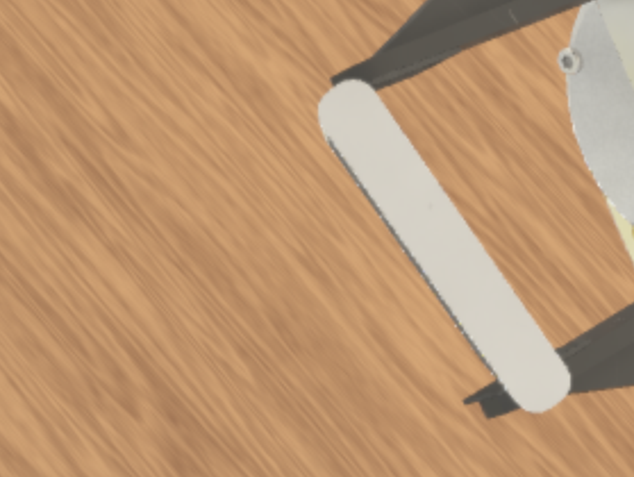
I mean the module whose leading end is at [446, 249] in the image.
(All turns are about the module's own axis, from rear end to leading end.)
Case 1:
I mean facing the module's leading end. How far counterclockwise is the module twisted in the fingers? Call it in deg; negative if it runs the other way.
10.6
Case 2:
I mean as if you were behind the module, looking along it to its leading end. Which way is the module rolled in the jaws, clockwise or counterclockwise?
clockwise
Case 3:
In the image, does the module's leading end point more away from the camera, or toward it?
toward
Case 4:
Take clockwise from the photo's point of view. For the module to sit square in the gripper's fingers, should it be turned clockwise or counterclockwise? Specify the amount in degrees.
10.6° clockwise
